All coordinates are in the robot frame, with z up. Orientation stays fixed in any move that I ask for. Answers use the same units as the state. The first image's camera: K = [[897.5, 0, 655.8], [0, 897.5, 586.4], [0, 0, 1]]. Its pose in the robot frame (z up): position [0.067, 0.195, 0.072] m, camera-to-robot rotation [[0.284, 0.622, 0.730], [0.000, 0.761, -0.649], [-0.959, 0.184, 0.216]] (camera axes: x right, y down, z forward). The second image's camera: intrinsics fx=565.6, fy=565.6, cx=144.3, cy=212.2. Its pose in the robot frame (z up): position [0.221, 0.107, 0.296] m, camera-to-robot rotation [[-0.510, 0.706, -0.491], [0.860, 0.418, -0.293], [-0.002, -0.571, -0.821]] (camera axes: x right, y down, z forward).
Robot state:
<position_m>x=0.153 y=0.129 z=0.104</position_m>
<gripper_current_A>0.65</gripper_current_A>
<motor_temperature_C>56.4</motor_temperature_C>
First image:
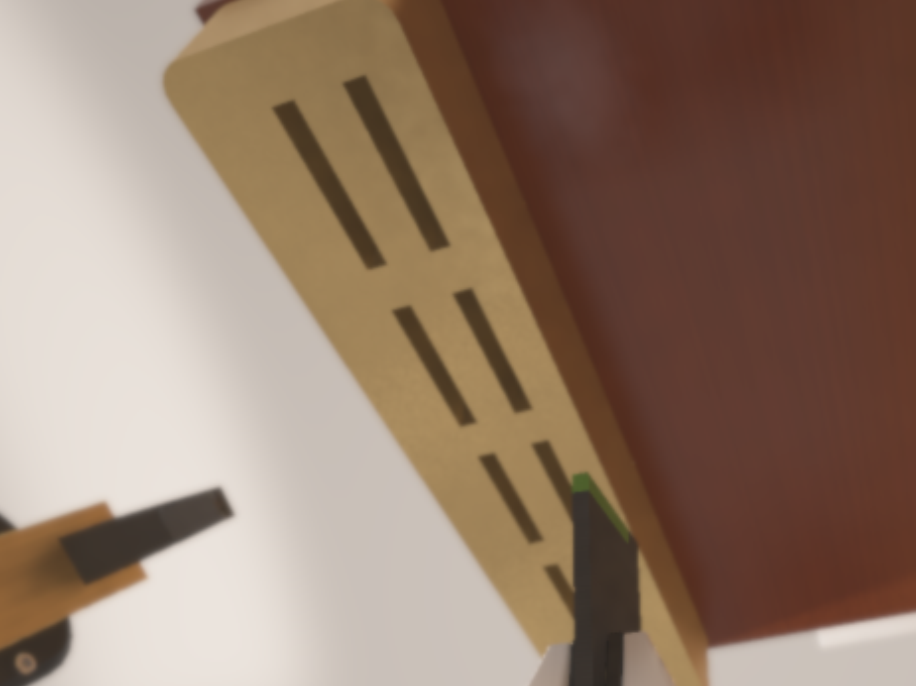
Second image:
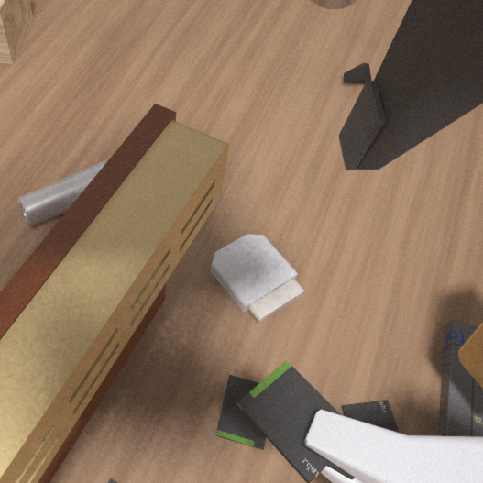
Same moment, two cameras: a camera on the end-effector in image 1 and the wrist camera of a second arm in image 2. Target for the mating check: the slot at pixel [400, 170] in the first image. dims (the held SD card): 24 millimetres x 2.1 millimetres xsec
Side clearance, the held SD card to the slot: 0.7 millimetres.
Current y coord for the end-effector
0.129 m
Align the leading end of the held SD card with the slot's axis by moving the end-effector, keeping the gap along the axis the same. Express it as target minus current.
x=-0.033 y=0.000 z=0.022
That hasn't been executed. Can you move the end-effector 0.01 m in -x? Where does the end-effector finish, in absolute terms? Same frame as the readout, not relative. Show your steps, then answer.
Now at x=0.153 y=0.129 z=0.104
Move by x=-0.010 y=0.000 z=0.000
x: 0.153 - 0.010 = 0.143
y: 0.129 + 0.000 = 0.129
z: 0.104 + 0.000 = 0.104
=> x=0.143 y=0.129 z=0.104
